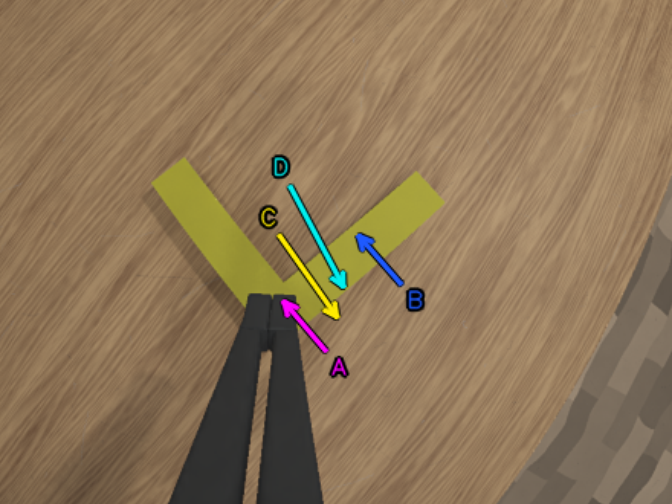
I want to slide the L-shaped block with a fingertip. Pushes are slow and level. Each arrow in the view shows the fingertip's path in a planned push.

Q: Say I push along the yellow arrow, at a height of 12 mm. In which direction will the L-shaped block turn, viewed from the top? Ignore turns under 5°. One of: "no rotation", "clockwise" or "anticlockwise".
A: no rotation
